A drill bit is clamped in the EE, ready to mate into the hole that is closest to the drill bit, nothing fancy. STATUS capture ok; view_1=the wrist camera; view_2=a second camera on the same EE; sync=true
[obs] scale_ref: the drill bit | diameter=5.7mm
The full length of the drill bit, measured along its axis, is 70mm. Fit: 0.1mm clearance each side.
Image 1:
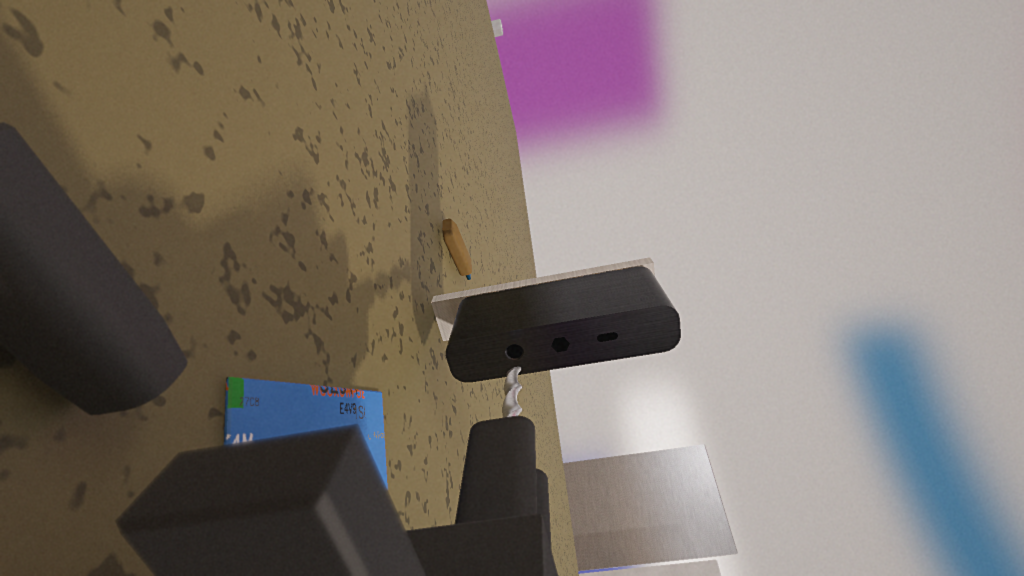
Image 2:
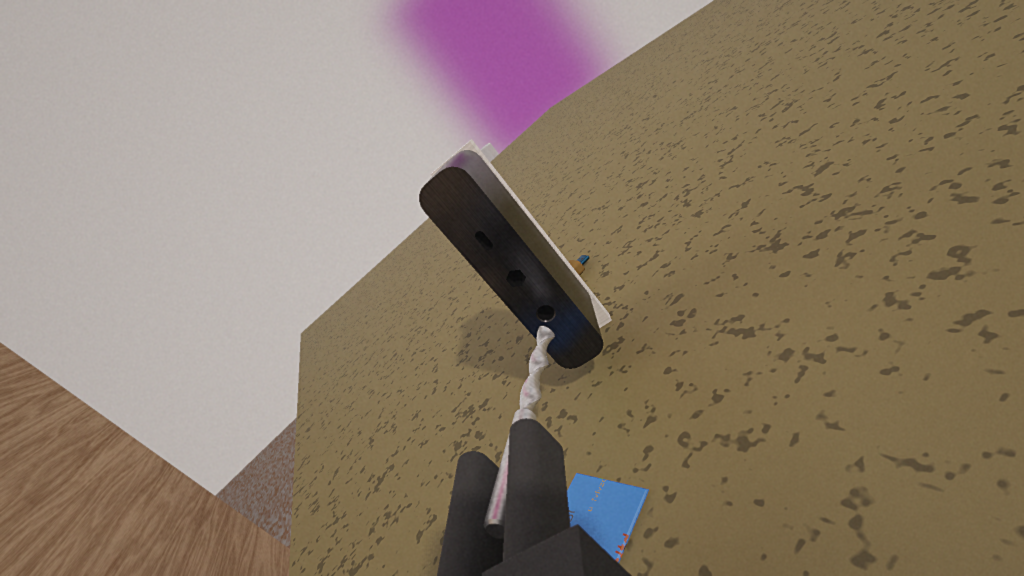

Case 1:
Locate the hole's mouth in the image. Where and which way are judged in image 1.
(514, 352)

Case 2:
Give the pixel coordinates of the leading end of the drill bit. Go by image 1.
(513, 371)

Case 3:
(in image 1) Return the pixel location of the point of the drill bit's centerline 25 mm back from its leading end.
(512, 407)

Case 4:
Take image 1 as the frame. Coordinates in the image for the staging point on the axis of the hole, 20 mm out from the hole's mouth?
(512, 385)

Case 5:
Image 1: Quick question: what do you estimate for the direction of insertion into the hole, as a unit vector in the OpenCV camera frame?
[0.03, -0.41, 0.91]

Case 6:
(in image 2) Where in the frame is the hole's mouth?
(545, 313)

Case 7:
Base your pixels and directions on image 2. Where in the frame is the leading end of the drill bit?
(546, 331)

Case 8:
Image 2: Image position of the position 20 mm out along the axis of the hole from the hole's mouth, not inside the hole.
(548, 343)

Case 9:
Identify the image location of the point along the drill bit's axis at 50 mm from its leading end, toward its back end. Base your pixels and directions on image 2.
(517, 450)

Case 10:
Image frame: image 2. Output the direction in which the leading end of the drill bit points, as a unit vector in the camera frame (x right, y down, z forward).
[0.20, -0.47, 0.86]

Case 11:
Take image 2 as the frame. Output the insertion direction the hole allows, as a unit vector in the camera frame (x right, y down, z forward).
[0.03, -0.41, 0.91]

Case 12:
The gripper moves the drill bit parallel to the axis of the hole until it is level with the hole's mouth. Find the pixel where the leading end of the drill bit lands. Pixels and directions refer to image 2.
(545, 313)

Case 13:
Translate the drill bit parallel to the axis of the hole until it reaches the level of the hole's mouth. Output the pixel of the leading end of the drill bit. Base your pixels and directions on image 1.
(514, 351)

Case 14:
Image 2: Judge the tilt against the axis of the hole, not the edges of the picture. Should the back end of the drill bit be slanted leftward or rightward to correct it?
It should be slanted rightward.

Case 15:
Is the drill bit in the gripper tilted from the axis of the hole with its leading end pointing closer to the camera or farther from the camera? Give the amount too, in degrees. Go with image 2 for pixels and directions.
Closer, 3°

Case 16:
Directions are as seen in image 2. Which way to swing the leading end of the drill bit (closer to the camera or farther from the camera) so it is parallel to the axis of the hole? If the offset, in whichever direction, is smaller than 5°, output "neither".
neither

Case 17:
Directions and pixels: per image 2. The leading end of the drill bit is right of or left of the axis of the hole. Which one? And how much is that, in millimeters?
0 mm

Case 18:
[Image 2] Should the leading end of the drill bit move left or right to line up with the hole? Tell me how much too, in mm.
0 mm
